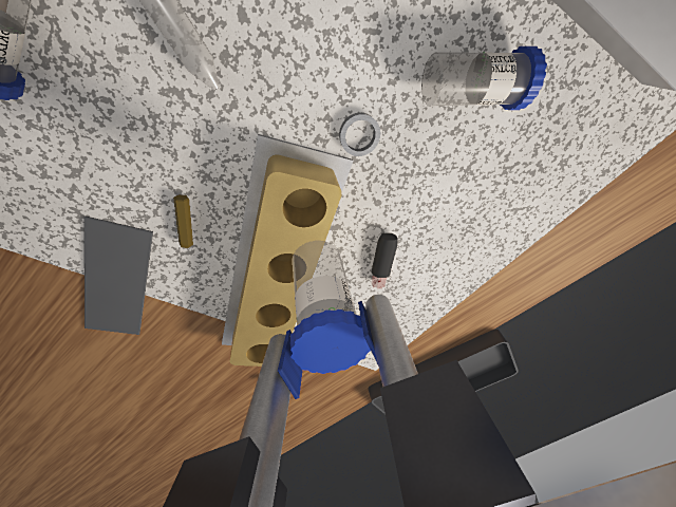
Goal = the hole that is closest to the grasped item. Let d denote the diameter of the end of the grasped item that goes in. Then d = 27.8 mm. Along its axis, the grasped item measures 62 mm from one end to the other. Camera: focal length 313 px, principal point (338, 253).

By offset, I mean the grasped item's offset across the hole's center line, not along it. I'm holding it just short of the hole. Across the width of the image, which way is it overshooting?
To the right.
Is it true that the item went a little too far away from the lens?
Yes
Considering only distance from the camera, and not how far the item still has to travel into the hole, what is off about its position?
It is too far from the camera
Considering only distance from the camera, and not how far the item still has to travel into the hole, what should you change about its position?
Move it closer to the camera
